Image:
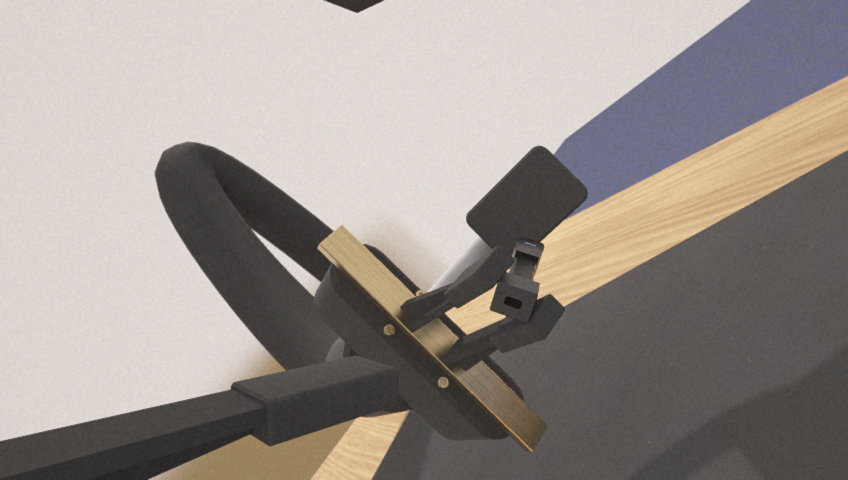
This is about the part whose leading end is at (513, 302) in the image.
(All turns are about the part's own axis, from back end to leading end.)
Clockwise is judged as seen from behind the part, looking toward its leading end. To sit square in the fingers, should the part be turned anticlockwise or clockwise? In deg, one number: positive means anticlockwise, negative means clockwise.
28

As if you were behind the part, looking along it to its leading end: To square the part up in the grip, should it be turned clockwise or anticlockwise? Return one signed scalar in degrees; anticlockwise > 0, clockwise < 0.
28
